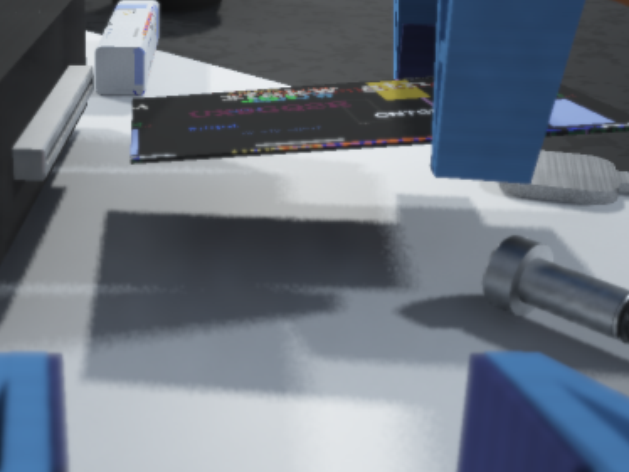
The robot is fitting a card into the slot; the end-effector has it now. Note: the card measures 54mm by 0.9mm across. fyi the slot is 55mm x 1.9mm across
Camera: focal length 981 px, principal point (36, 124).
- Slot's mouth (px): (72, 115)
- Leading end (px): (131, 127)
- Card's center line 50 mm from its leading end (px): (387, 109)
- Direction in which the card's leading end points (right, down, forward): [-0.99, 0.07, 0.12]
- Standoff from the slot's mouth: 13 mm
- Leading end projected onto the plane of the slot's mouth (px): (65, 125)
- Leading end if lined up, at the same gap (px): (136, 117)

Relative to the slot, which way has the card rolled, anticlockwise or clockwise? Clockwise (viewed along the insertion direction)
Clockwise

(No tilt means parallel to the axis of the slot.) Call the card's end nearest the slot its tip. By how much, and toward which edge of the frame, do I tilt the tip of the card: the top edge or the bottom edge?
6° toward the top edge

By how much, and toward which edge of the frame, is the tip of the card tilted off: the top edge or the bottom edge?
6° toward the bottom edge

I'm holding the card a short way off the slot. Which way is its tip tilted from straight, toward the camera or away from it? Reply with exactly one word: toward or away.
toward

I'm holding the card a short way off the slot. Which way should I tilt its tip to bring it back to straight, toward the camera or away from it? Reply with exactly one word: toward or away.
away

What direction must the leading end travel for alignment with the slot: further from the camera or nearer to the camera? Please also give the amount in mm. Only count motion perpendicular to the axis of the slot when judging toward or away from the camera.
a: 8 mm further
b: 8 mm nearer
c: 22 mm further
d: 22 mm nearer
a

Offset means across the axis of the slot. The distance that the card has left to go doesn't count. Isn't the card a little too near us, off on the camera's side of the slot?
Yes
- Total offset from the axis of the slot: 8 mm
